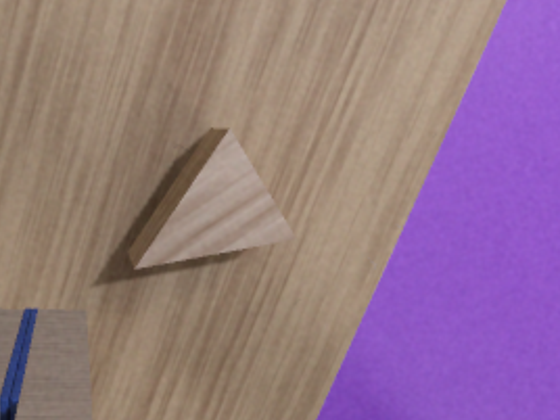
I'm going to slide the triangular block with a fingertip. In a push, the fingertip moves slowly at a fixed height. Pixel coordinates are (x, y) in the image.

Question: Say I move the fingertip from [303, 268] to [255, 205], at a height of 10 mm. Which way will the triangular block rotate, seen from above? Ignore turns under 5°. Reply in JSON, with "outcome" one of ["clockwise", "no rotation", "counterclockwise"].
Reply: {"outcome": "counterclockwise"}
